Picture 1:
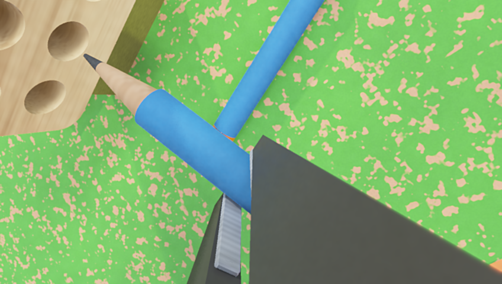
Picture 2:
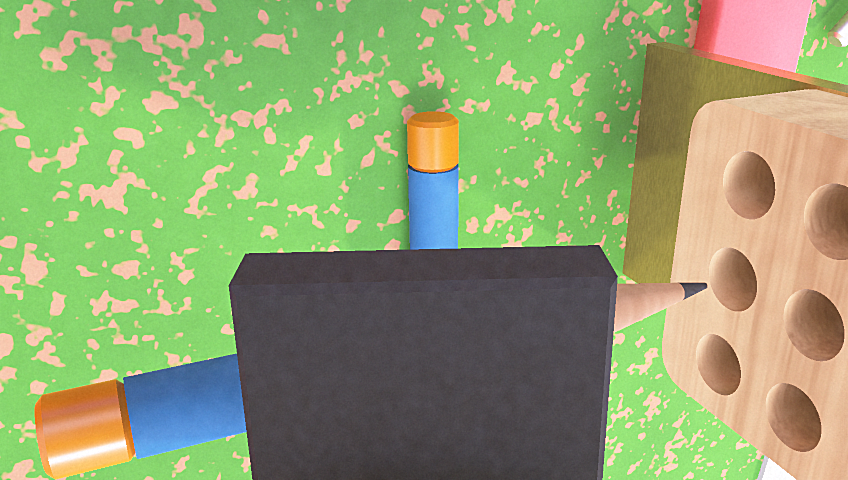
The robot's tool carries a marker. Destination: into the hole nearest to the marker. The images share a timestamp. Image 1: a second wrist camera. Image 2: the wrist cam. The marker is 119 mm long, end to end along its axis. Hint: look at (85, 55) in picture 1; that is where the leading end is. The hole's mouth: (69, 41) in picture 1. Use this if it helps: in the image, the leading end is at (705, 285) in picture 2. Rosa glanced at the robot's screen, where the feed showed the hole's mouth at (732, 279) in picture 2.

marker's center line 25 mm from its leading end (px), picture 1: (147, 104)
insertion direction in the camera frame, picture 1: [-0.79, -0.59, 0.15]
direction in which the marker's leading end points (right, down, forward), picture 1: [-0.79, -0.59, 0.15]
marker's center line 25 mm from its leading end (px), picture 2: (598, 310)
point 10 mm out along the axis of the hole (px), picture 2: (692, 288)
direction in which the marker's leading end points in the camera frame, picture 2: [0.92, -0.16, 0.36]
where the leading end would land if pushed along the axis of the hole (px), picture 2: (733, 279)
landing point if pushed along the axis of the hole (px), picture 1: (68, 42)
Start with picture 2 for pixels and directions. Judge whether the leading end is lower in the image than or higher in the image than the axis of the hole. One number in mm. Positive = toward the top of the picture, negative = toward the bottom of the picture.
0.0
